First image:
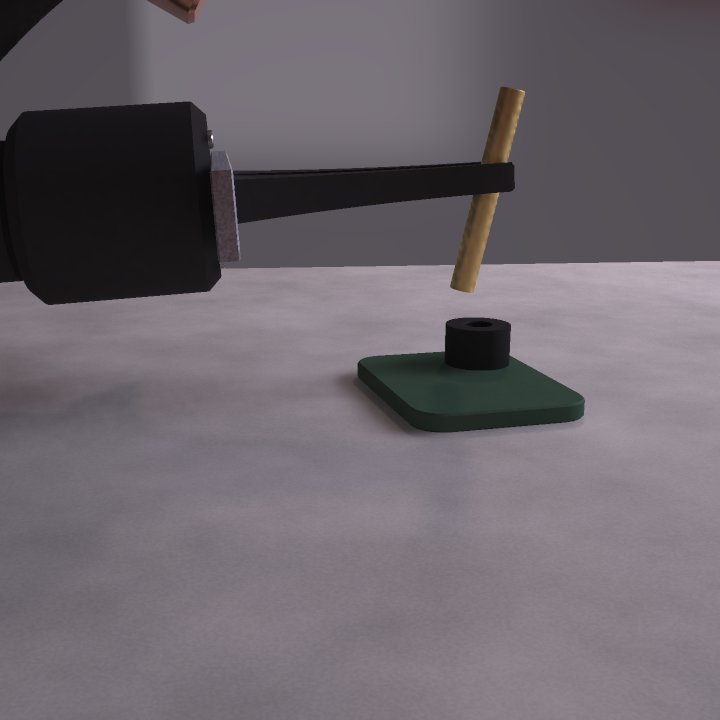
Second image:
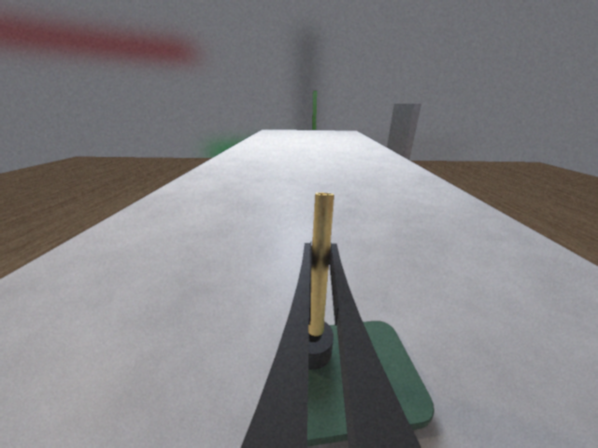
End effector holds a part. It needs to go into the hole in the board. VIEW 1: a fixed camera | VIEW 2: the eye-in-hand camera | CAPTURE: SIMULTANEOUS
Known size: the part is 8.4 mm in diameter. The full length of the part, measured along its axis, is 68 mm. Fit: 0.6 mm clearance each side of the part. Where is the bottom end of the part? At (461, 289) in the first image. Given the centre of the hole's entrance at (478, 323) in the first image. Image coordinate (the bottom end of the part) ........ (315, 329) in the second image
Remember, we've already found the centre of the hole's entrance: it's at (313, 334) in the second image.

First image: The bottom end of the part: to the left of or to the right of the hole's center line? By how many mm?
left, 6 mm
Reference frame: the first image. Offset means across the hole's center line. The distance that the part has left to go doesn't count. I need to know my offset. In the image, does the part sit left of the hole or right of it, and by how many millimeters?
Left of it, 6 mm
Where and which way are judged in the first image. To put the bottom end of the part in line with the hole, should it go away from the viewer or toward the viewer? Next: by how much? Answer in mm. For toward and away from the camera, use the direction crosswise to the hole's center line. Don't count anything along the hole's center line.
away, 3 mm
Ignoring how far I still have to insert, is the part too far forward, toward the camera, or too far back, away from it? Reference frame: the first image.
It's too far forward.
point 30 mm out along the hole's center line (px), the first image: (481, 238)
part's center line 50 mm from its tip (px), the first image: (498, 145)
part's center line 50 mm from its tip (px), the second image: (321, 235)
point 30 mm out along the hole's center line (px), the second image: (314, 294)
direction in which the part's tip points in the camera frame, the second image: [-0.05, 0.96, 0.28]
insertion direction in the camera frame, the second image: [-0.01, 0.88, 0.48]
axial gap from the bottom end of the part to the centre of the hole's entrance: 12 mm
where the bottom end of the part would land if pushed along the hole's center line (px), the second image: (314, 345)
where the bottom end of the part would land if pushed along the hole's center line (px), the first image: (460, 324)
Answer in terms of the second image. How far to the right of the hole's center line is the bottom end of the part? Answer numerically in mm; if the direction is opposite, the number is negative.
+1
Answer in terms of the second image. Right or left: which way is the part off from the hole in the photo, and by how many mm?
Right, 1 mm
